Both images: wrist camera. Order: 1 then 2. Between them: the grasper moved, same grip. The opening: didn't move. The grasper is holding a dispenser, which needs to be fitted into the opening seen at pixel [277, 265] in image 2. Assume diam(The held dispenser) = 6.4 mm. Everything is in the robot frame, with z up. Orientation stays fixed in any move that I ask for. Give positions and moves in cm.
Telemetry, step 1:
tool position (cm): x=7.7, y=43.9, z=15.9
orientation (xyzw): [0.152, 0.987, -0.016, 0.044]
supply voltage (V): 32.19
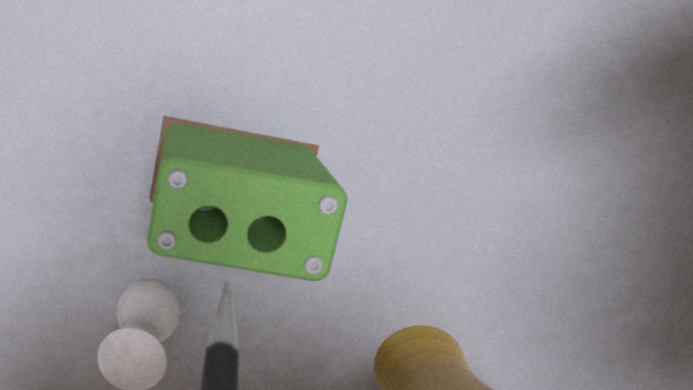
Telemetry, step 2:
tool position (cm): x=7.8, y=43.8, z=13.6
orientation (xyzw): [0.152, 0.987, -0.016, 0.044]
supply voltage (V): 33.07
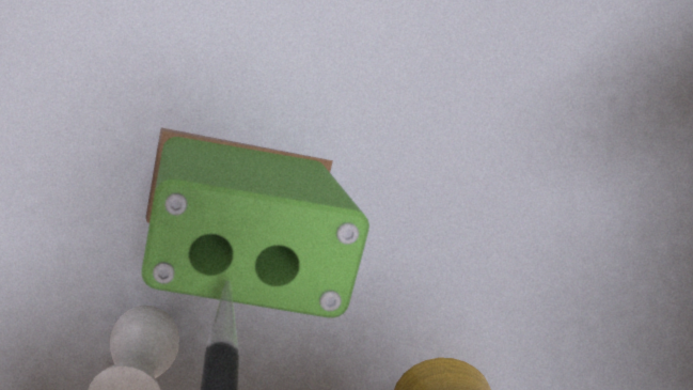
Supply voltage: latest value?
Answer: 33.07 V
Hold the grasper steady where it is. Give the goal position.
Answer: x=7.8, y=43.8, z=13.6
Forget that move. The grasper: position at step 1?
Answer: x=7.7, y=43.9, z=15.9
